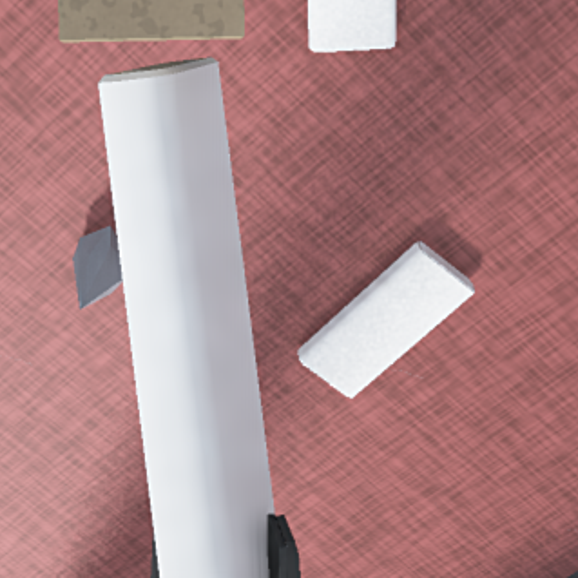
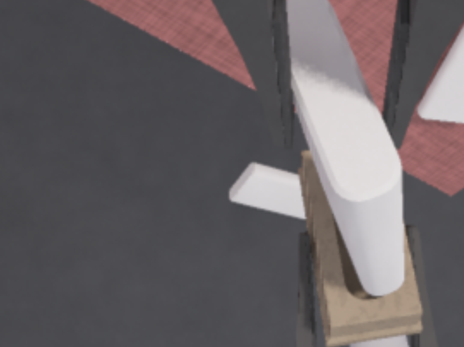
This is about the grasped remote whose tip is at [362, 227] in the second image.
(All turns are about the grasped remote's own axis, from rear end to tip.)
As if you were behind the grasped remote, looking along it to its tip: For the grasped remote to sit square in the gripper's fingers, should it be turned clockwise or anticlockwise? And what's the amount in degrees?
23 degrees clockwise
